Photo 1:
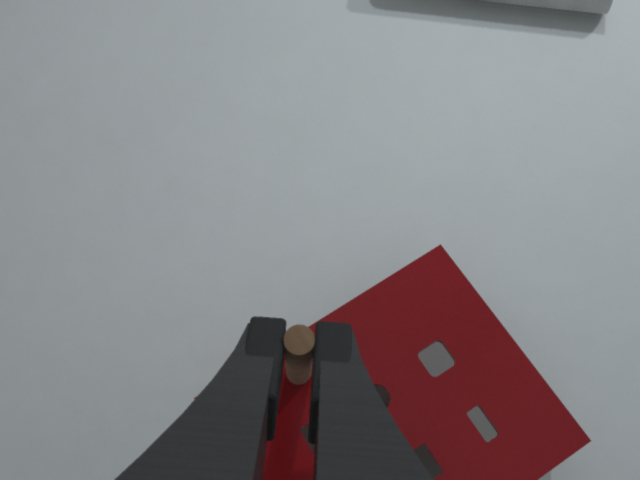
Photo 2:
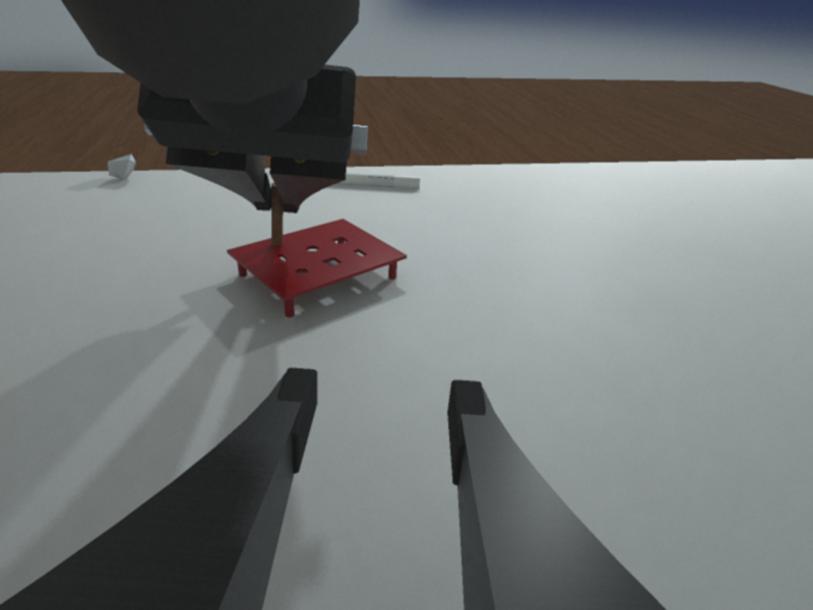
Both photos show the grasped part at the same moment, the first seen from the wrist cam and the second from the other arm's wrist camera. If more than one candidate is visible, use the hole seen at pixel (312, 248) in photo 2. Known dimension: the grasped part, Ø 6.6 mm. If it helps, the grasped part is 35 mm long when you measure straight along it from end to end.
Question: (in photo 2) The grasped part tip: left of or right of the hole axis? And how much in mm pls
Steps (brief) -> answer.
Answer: Tip at [277, 243], hole at [312, 248]
Gap along the axis ≈ 0.4 mm
Pushed straight in, it lands at [277, 243]
Its miss has a component of 35.0 px left
Scale that way ≈ 1.78 px/mm
Offset = 35.0 / 1.78 = 19.7 mm
Answer: 19.7 mm left
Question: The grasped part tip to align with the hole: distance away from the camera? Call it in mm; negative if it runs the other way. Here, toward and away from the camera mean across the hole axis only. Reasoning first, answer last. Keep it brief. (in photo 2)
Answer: Tip at [277, 243], hole at [312, 248]
Gap along the axis ≈ 0.4 mm
Pushed straight in, it lands at [277, 243]
Its miss has a component of 6.0 px away from the camera
Scale that way ≈ 0.77 px/mm
Offset = 6.0 / 0.77 = 7.8 mm
Answer: -7.8
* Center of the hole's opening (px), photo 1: [376, 398]
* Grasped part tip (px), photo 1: [298, 371]
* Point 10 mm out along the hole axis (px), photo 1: [378, 392]
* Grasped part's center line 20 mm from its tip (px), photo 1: [299, 355]
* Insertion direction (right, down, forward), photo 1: [0.04, 0.38, 0.92]
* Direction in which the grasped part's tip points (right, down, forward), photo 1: [-0.03, 0.39, 0.92]
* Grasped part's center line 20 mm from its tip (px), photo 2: [277, 210]
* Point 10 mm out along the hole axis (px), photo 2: [311, 232]
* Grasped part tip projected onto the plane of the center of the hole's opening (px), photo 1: [298, 372]
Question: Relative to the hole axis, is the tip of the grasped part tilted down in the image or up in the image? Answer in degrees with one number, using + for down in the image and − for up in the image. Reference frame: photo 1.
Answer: 1
